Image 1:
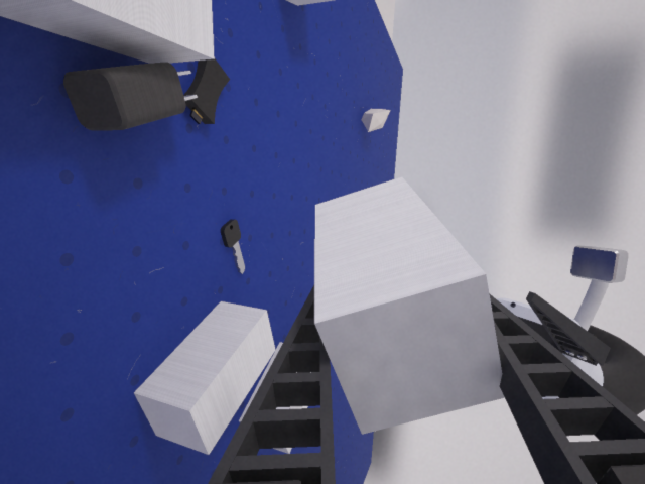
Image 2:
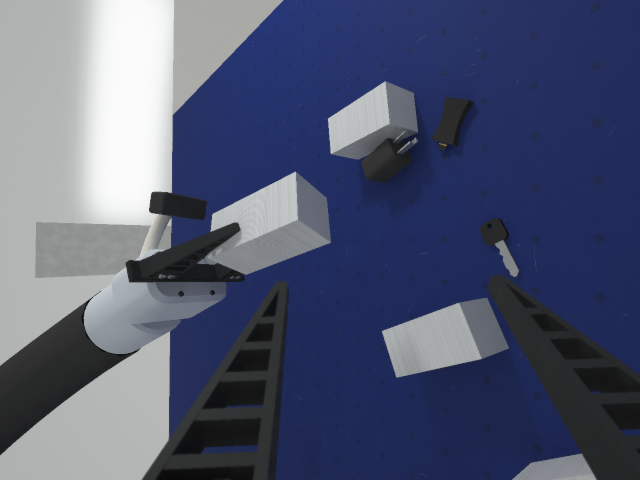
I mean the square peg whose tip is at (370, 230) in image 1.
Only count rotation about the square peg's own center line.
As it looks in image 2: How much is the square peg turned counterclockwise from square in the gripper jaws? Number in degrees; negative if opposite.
-17

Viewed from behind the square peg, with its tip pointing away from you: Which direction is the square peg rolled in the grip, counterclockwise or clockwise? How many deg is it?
counterclockwise, 17°

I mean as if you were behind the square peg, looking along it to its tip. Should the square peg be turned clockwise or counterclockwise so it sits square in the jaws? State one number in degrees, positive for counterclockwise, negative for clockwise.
-17
